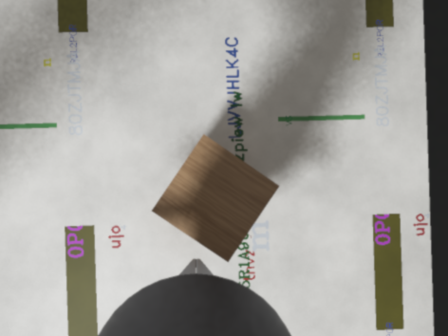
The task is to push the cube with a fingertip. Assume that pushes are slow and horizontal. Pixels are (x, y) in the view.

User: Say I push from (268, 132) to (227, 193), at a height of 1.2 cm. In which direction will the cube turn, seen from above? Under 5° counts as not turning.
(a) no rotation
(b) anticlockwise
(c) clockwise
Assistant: c

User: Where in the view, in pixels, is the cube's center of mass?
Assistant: (212, 193)

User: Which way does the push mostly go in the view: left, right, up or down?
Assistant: down
